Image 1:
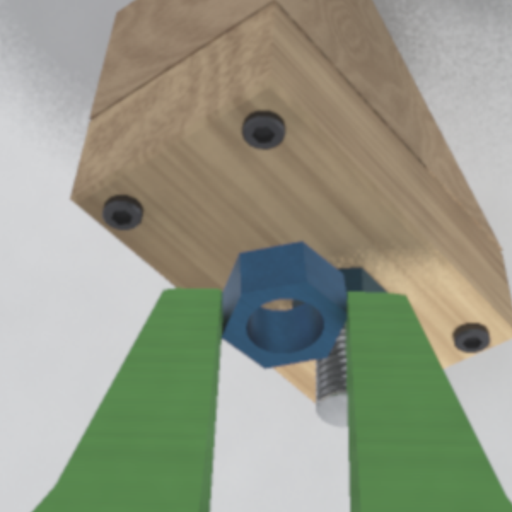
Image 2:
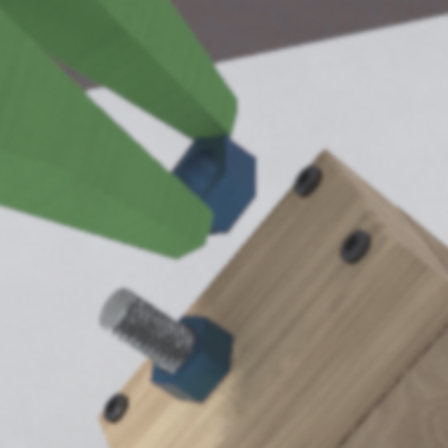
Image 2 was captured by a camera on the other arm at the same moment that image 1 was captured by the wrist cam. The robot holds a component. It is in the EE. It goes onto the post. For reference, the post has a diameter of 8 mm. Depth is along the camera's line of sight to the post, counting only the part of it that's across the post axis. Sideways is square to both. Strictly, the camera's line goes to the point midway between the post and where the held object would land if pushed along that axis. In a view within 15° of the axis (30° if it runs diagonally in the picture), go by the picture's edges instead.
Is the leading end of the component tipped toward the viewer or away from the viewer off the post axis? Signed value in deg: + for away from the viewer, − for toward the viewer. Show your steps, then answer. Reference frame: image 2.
If it were straight, the component would be seen about 63° from end-on
It's seen about 58° from end-on
Its tail end leans 63 - 58 = 5° toward the viewer, so its leading end points away from the viewer
Answer: 5

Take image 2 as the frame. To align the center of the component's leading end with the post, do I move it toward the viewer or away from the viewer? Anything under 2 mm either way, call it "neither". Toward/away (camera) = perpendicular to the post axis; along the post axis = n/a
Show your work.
Image 2: leading end at (227, 197), post at (113, 307)
Image 1: leading end at (281, 283), post at (344, 411)
Let g be the gap along the axis, d the offset away from image 2's camera, and s the offset downward in image 2
s ≈ -24.0 mm
In image 2 it looks -5.6 mm out along the axis: 0.9 g + 0.43 d + 0.02 s = -5.6
In image 1 it looks -6.9 mm across the axis (right is positive): -0.68 d + 0.74 s = -6.9
Solving: g = 1.9 mm, d = -16.0 mm
Answer: away
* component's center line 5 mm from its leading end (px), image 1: (284, 315)
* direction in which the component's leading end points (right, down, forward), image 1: [-0.06, -0.58, 0.82]
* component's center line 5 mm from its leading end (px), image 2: (203, 181)
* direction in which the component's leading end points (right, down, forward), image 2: [0.66, 0.33, 0.68]
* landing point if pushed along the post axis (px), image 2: (237, 204)
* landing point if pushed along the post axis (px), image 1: (281, 271)
